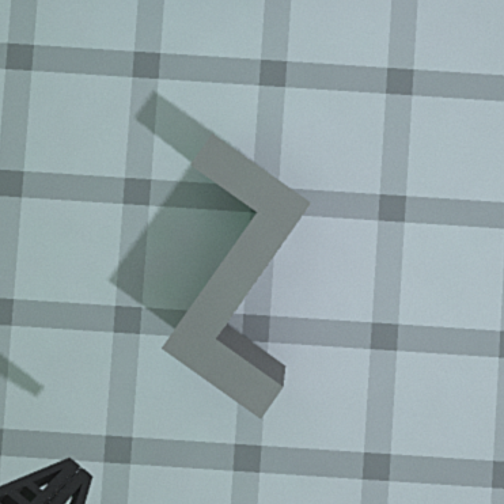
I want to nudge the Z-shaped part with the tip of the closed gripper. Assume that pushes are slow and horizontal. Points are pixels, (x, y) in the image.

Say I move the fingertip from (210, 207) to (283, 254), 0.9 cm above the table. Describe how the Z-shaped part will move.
It slides, and turns clockwise by about 30° (seen from above).
